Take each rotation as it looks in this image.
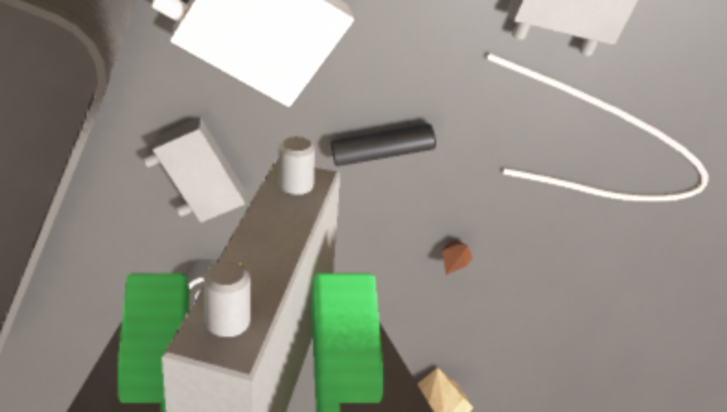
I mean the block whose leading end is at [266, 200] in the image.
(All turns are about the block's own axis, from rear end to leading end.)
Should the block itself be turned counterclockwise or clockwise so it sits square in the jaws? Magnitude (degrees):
Counterclockwise, 19°
